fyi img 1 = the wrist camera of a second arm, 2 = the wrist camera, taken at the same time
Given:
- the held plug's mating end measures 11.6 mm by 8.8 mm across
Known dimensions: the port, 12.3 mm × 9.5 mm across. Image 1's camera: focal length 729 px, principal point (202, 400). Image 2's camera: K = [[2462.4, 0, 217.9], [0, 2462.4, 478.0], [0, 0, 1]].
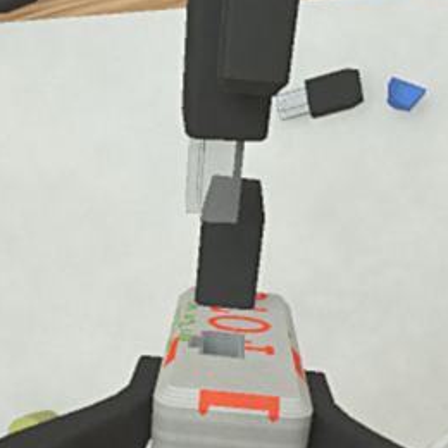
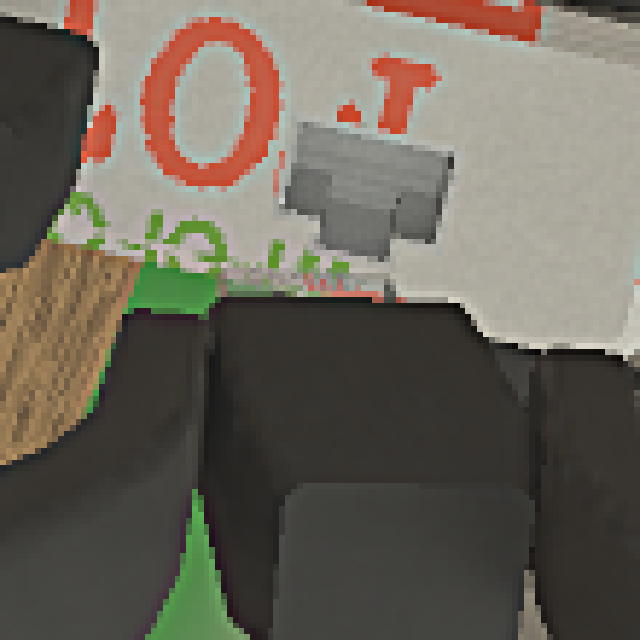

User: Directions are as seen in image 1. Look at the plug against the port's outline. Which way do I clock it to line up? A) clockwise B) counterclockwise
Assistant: A
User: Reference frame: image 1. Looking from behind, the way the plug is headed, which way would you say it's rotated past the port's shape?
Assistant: Counterclockwise.
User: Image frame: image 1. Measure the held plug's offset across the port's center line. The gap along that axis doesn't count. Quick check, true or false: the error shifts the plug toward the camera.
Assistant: False
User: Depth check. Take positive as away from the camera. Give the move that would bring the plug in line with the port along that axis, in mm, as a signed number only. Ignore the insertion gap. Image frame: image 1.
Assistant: -2.9
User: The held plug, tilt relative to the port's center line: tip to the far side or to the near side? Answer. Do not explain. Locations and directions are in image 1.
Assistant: Far side
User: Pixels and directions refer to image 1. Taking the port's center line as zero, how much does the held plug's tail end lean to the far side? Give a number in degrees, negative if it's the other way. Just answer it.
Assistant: -12.2
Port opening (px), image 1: (222, 344)
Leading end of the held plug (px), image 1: (215, 209)
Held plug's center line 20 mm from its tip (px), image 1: (225, 95)
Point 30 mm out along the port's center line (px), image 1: (238, 185)
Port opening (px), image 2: (367, 183)
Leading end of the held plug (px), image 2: (299, 314)
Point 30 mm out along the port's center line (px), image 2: (347, 296)
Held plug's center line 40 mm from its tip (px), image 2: (398, 565)
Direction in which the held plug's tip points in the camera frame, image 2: [-0.11, -0.40, 0.91]
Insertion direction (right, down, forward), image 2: [0.10, -0.36, 0.93]
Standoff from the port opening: 24.8 mm
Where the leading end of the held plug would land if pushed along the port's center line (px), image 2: (321, 219)
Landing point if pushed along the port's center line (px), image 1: (204, 337)
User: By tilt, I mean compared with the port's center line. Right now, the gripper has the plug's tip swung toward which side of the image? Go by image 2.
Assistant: Left
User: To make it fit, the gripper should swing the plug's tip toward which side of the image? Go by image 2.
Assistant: Right
